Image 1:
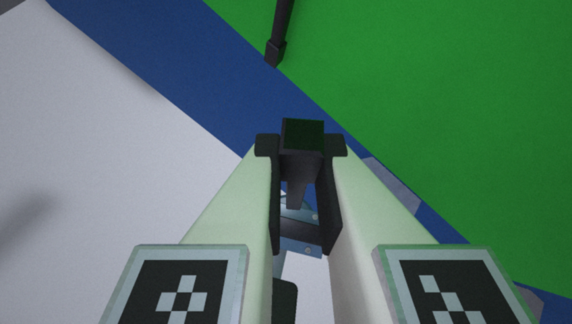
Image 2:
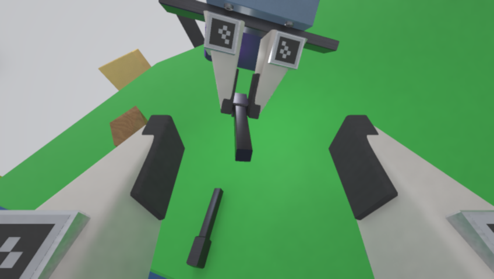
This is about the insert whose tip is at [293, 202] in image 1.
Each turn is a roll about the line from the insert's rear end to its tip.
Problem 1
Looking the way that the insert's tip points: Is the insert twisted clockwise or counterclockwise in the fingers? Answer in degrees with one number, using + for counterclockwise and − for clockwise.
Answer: -5
